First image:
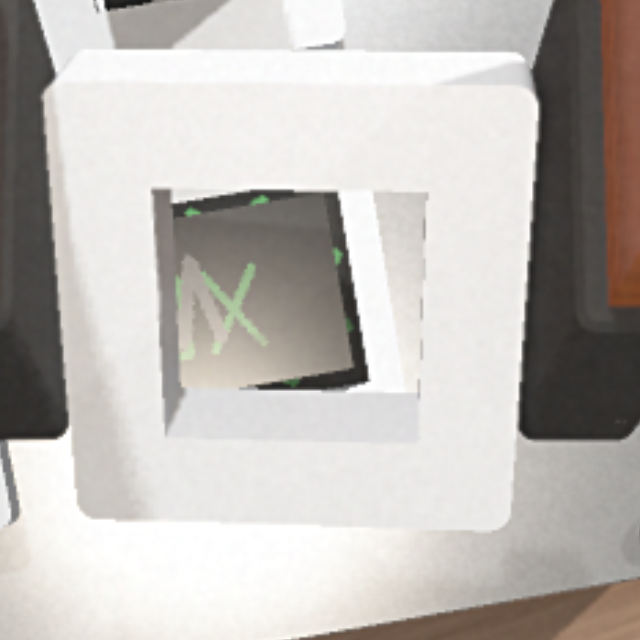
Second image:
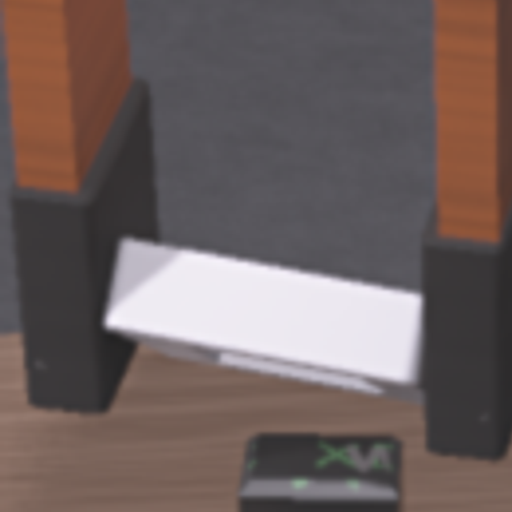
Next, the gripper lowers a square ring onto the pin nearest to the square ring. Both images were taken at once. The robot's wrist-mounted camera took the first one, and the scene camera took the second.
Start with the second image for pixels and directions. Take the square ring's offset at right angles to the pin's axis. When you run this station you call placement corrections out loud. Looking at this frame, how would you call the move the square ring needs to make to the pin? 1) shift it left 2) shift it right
2

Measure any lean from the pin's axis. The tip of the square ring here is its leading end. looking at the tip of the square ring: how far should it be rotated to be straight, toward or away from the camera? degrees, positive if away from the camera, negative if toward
+24°

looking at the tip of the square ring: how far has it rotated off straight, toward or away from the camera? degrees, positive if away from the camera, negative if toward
-24°

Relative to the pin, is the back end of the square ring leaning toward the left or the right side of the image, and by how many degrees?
Toward the right side, 12 degrees

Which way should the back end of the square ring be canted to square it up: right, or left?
It should be canted left.
